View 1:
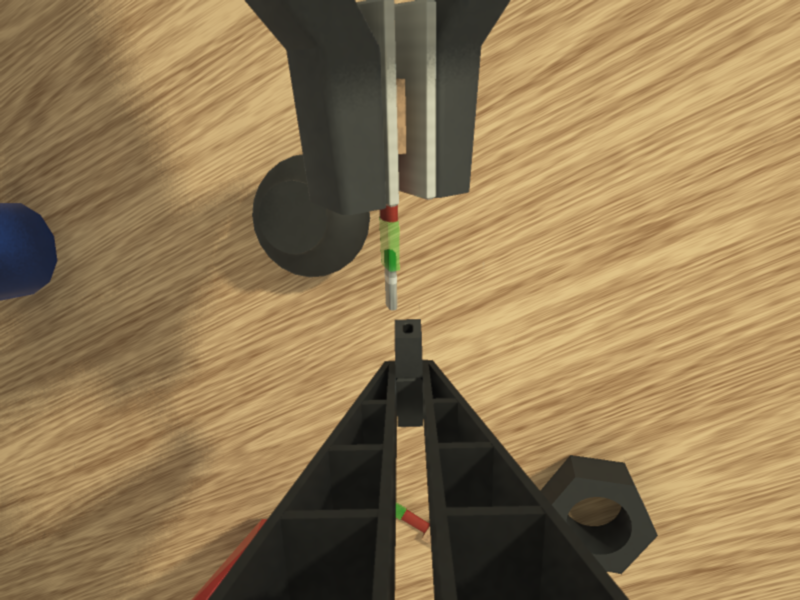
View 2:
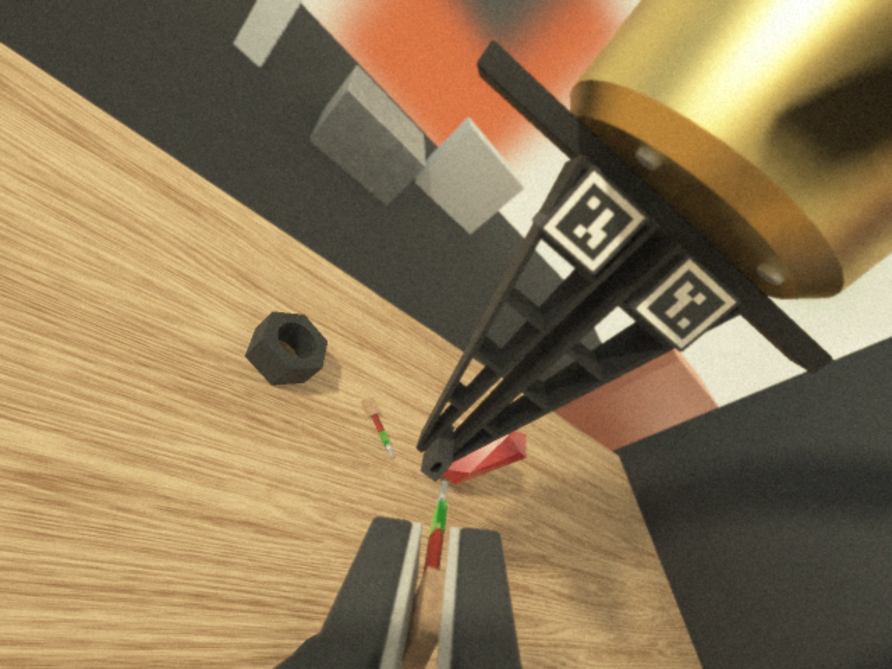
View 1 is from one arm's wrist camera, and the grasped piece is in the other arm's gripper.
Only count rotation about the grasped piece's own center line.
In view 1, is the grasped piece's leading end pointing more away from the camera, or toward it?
away

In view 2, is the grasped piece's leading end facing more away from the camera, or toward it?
away

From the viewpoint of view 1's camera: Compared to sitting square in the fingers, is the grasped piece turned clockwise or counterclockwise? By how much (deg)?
clockwise, 16 deg
